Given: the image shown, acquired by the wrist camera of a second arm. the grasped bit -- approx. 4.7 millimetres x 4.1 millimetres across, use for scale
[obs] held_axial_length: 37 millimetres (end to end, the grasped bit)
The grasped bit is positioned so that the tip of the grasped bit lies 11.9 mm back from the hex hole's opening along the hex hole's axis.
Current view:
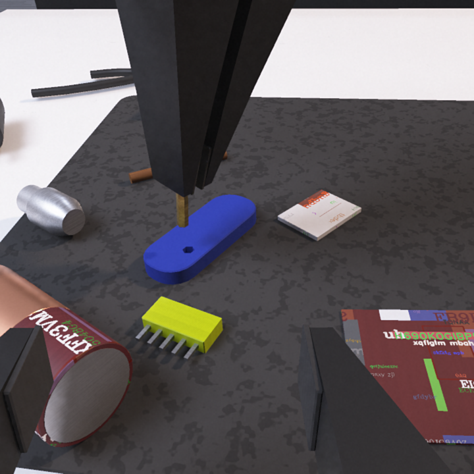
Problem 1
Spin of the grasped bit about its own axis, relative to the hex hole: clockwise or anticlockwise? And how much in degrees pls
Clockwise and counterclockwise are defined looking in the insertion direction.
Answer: Unclear from this view: somewhere between 6 degrees clockwise and 28 degrees anticlockwise. I'd look again from closer, or from another side.
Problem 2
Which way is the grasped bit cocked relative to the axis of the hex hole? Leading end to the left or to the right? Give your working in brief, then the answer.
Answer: Leading end at (182, 225)
10 mm back along its center line: (182, 203)
If it were straight, that would be at (180, 204)
The difference has a component of 2.3 px to the right
At about 2.54 px/mm, that's 2.3 / 2.54 = 0.9 mm
Its rear end leans asin(0.9 / 10) = 5° that way, so its leading end points to the left
Answer: Left
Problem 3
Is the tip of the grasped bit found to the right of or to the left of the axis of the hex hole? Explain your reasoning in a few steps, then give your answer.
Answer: Leading end at (182, 225), hex hole at (188, 249)
Gap along the axis ≈ 11.9 mm
Pushed straight in, it lands at (185, 248)
Its miss has a component of 2.3 px to the left
Scale that way ≈ 2.4 px/mm
Offset = 2.3 / 2.4 = 1.0 mm
Answer: Left
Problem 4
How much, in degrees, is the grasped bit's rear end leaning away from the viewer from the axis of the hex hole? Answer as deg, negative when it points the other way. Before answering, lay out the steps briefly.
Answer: If it were straight, the grasped bit would be seen about 55° from end-on
It's seen about 61° from end-on
Its rear end leans 61 - 55 = 6° away from the viewer, so its leading end points toward the viewer
Answer: 6
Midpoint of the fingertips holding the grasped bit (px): (182, 182)
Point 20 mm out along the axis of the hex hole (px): (183, 209)
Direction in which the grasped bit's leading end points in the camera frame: [-0.03, 0.86, 0.50]
